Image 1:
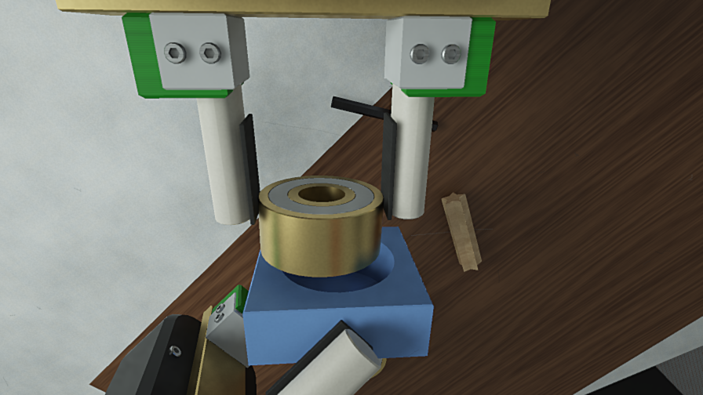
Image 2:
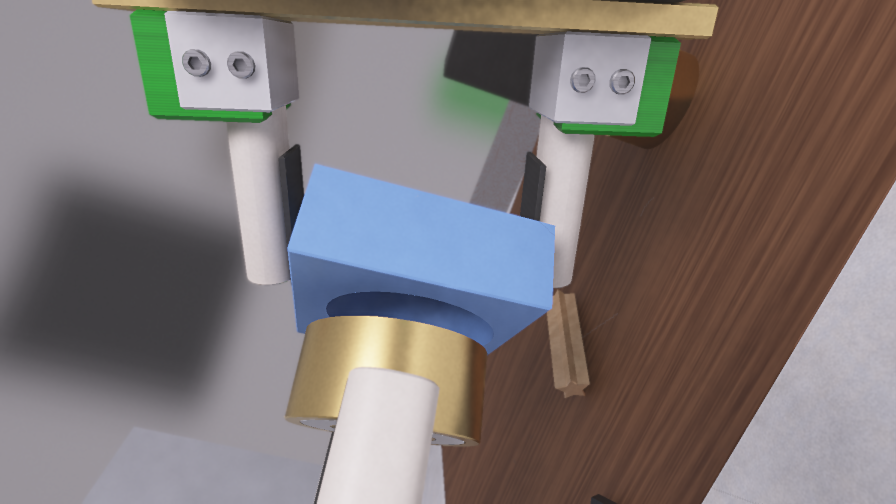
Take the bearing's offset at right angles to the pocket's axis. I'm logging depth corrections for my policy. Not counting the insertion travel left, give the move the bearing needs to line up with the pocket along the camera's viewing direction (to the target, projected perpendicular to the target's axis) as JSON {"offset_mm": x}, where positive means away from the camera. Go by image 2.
{"offset_mm": 6.0}
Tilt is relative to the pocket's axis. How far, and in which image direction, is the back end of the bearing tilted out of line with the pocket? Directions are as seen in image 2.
2° to the right
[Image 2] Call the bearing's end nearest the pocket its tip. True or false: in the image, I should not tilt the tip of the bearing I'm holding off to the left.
True
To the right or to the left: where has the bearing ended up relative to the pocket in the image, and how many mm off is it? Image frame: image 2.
To the left, 2.1 mm
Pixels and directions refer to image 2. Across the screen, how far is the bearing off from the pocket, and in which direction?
2.1 mm to the left
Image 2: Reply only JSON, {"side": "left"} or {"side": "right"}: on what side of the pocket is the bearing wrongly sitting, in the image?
{"side": "left"}
